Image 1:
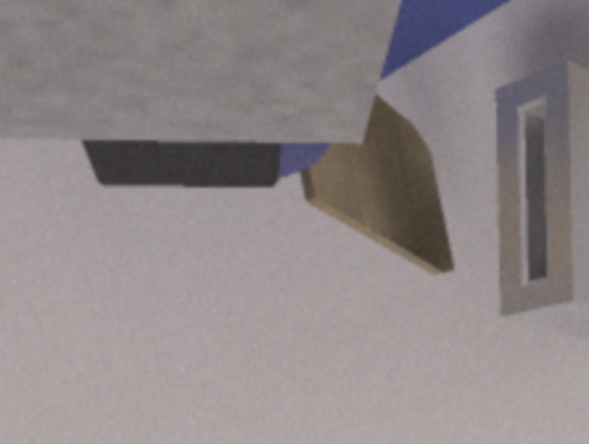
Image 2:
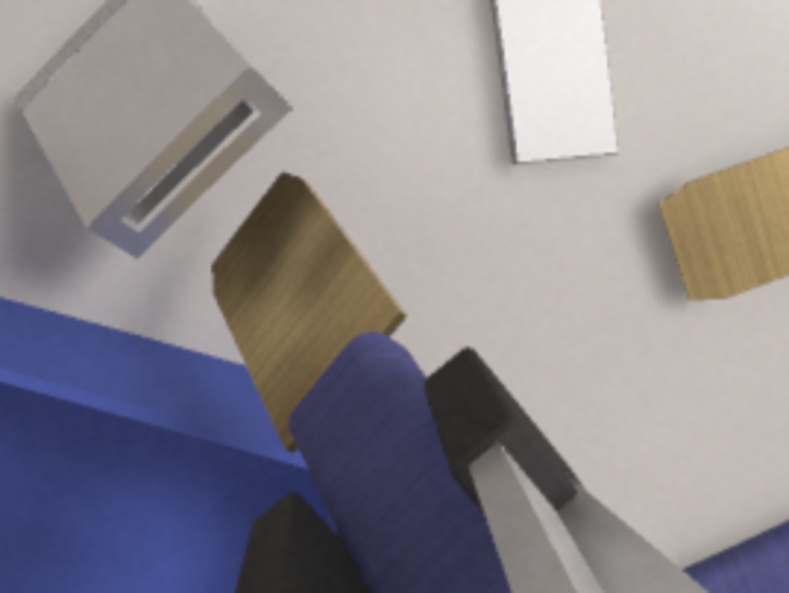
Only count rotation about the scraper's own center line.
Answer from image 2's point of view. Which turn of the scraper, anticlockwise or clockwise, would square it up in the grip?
clockwise
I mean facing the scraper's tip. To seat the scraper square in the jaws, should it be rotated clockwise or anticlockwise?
anticlockwise
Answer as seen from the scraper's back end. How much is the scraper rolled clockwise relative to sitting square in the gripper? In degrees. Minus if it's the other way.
-13
